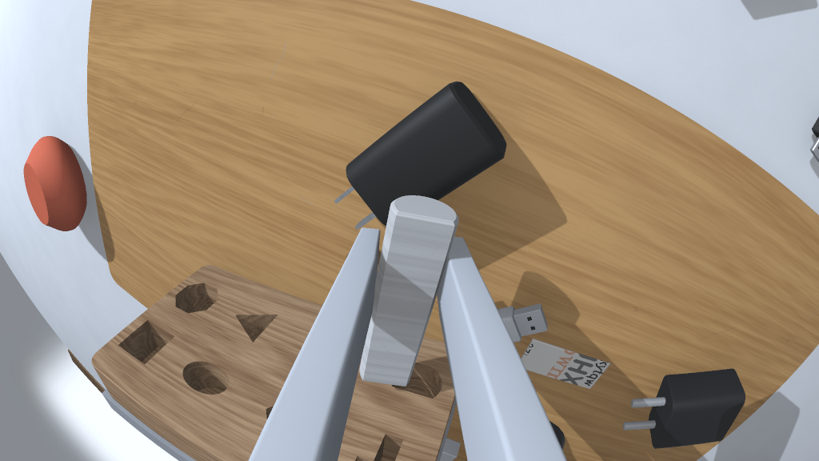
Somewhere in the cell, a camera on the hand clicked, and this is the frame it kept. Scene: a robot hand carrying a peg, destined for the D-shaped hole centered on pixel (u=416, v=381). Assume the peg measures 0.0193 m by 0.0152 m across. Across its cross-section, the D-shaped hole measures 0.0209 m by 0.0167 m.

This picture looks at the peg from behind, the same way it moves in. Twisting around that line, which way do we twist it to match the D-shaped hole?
Clockwise.

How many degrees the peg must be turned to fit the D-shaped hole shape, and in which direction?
17° clockwise

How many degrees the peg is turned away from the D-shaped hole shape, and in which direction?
17° counterclockwise

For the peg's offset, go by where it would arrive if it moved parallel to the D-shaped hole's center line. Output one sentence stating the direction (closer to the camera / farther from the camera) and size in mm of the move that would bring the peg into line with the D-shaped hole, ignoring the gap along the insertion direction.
Move it 6 mm farther from the camera.

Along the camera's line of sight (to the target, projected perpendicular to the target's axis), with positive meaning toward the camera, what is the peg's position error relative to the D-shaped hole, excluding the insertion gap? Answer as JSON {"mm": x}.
{"mm": 6}

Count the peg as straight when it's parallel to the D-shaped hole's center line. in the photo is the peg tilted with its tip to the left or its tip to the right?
left

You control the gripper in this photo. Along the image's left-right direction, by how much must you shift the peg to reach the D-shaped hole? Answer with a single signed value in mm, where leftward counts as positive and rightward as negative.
-13 mm
